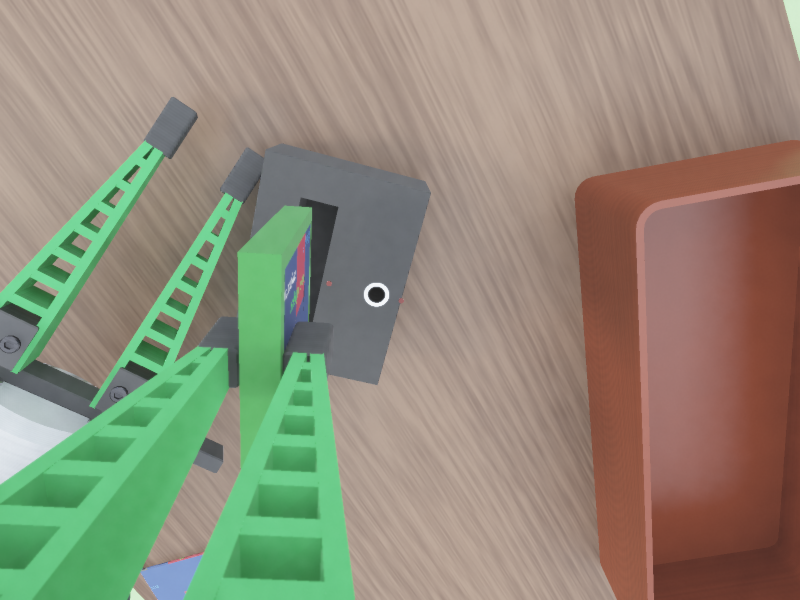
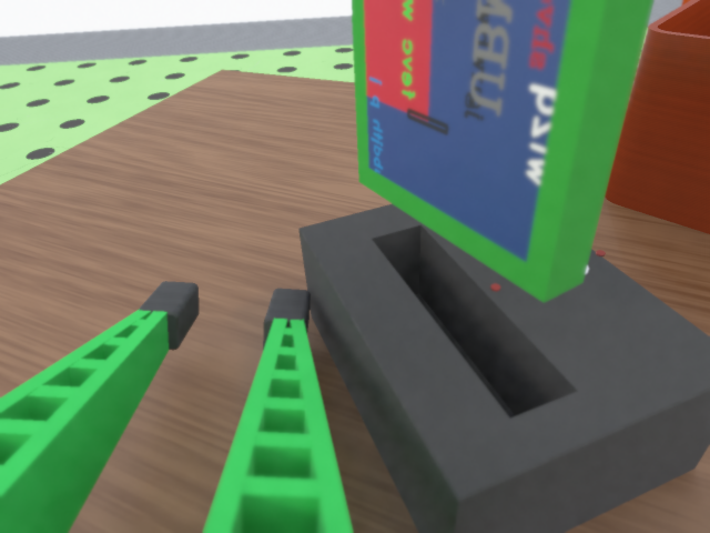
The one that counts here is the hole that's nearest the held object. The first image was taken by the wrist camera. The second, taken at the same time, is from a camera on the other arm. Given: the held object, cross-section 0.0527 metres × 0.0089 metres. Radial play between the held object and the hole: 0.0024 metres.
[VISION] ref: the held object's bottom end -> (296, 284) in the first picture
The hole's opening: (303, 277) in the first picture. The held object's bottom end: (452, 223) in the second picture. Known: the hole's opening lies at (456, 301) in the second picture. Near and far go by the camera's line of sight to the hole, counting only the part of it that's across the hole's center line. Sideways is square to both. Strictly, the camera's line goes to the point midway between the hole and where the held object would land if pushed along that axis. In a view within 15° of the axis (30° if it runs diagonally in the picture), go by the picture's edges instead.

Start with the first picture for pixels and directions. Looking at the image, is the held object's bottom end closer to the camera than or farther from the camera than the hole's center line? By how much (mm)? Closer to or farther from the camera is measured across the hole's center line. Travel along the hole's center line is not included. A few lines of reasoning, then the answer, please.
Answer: The first picture: leading end at (296, 284), hole at (303, 277)
The second picture: leading end at (452, 223), hole at (456, 301)
Let g be the gap along the axis, d the offset away from the first picture's camera, and s the offset to the right in the first picture
s ≈ -1.1 mm
In the first picture it looks 3.2 mm out along the axis: 0.33 g + 0.94 d + 0.01 s = 3.2
In the second picture it looks 14.6 mm out along the axis: 0.75 g - 0.62 d + 0.23 s = 14.6
Solving: g = 17.5 mm, d = -2.7 mm
Answer: 2.7 mm closer

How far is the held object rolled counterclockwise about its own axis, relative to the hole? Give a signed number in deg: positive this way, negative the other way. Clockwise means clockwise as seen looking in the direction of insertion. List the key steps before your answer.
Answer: Across its leading end, its midline runs from (283, 283) to (310, 285)
Matched to the hole, that would run from (283, 281) to (309, 287)
So it's rolled about 10° counterclockwise
Answer: 10

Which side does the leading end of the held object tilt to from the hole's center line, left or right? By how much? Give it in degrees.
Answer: 1° left

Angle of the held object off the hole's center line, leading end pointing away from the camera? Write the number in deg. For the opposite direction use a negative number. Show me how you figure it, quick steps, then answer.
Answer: Leading end at (296, 284)
50 mm back along its center line: (273, 339)
If it were straight, that would be at (265, 346)
The difference has a component of 9.2 px closer to the camera
At about 3.59 px/mm, that's 9.2 / 3.59 = 2.6 mm
Its tail end leans asin(2.6 / 50) = 3° that way, so its leading end points farther from the camera
Answer: 3
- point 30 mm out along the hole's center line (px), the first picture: (290, 305)
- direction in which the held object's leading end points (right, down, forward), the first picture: [-0.06, -0.30, 0.95]
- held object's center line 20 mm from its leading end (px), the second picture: (459, 121)
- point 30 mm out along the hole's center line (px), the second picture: (466, 170)
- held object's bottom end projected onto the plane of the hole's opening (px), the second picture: (447, 293)
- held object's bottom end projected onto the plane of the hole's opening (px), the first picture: (304, 269)
